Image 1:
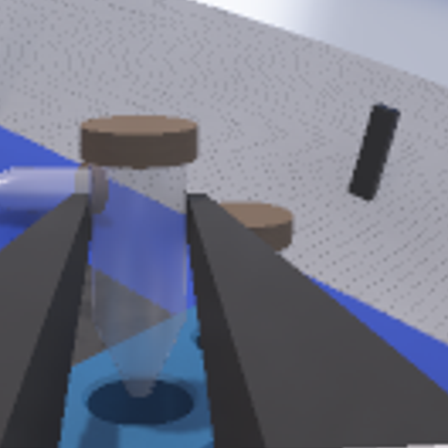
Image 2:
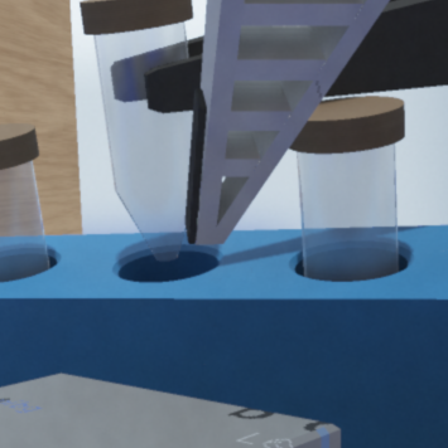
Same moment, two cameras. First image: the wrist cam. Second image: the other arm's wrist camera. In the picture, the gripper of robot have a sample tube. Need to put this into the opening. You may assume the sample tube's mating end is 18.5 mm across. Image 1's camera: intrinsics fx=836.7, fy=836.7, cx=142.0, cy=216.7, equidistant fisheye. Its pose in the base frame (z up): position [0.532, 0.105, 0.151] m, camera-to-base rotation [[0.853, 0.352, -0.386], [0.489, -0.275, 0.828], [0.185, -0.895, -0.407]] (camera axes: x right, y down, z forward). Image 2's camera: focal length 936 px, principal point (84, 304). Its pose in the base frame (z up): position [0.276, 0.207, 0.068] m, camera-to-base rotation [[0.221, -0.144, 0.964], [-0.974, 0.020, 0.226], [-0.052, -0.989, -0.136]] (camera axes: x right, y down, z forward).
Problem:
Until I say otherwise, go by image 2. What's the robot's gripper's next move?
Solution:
It's lined up and straight, so push it straight in.
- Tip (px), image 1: (139, 391)
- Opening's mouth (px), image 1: (140, 397)
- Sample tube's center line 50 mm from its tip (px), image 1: (138, 152)
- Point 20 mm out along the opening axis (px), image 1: (139, 307)
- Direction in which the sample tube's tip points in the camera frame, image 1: [0.00, 0.96, 0.27]
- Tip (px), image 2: (166, 257)
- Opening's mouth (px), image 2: (167, 262)
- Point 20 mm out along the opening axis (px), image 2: (157, 173)
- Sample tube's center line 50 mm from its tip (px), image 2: (138, 21)
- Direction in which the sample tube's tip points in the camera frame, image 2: [0.15, 0.93, 0.35]
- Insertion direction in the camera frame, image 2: [0.14, 0.92, 0.35]
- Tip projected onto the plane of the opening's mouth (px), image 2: (167, 262)
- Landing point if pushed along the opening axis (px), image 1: (139, 396)
